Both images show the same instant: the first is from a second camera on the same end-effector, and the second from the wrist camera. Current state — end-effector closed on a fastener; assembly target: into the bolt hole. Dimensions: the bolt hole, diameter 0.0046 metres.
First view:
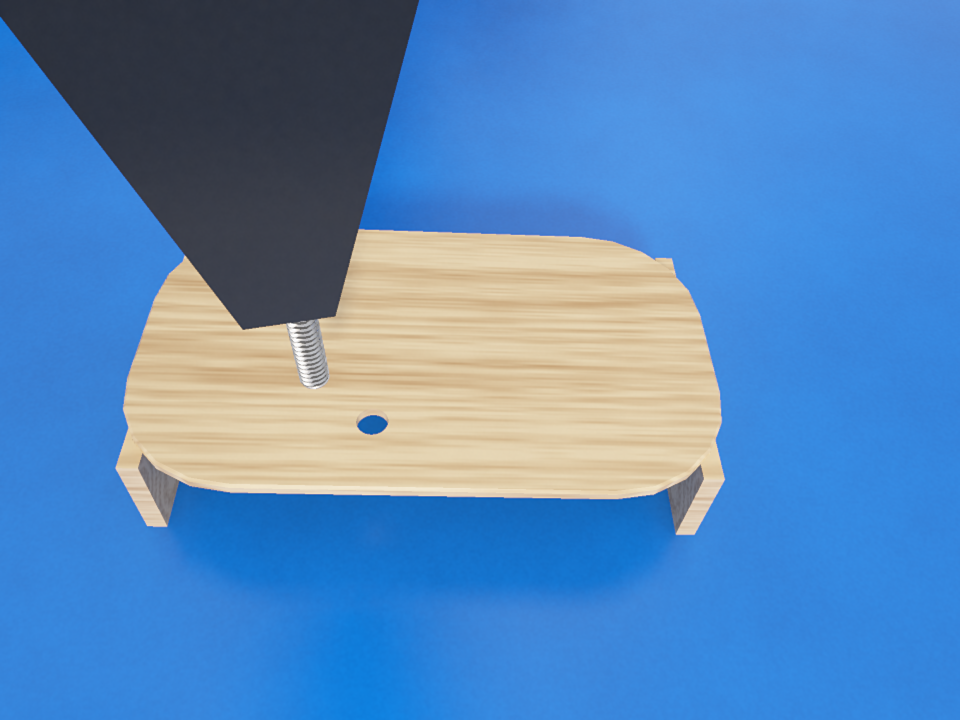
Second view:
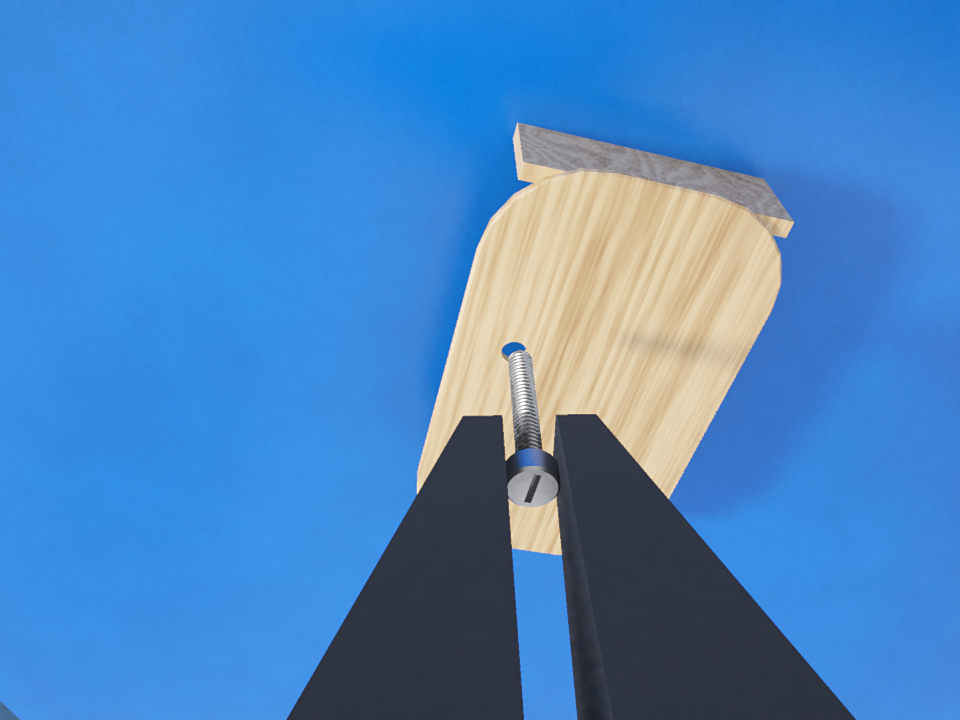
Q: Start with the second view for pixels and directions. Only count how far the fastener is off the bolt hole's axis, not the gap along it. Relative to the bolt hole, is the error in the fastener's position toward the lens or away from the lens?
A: Toward the lens

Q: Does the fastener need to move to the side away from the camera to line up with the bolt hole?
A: Yes

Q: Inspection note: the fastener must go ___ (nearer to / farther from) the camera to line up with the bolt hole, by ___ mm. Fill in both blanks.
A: Farther from, 7 mm

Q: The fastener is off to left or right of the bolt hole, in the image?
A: Right

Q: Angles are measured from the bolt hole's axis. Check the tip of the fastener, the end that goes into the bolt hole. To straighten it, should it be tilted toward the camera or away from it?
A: Toward the camera
